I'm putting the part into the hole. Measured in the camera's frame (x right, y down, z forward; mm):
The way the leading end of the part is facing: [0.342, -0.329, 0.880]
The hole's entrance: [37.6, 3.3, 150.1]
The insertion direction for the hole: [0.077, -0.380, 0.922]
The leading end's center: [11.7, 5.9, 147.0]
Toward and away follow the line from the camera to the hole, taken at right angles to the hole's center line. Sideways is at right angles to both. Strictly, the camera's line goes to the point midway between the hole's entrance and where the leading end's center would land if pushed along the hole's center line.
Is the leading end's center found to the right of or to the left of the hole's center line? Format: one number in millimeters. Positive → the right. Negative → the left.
-25.1
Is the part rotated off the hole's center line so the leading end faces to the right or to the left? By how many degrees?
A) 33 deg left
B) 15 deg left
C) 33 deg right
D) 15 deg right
D
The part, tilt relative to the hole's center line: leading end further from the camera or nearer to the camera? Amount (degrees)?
further, 5 deg
